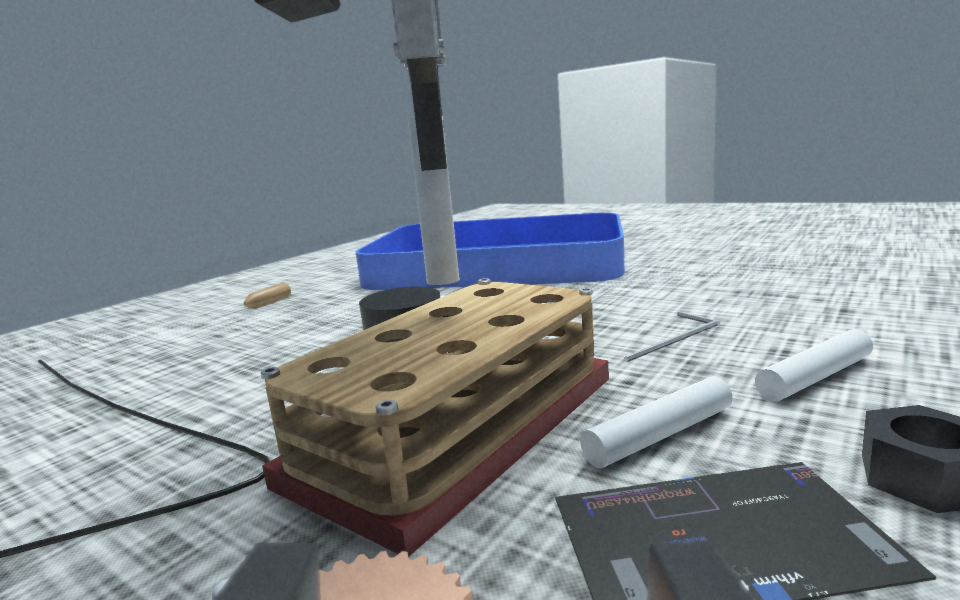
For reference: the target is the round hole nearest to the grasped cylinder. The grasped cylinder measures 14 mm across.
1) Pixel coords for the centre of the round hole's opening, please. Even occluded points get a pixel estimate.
[445, 311]
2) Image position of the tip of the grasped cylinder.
[443, 281]
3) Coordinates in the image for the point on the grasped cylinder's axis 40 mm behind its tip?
[432, 186]
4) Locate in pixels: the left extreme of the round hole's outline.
[428, 313]
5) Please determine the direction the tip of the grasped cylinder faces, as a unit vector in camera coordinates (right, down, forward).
[0.09, 0.97, 0.24]
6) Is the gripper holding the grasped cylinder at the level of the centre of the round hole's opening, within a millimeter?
No
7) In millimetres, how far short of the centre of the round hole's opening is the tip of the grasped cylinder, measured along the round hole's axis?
14.6 mm
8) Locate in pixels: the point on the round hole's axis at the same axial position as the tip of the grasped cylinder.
[442, 279]
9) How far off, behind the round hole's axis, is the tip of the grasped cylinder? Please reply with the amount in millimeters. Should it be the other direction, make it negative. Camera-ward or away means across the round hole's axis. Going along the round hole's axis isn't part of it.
-2.7
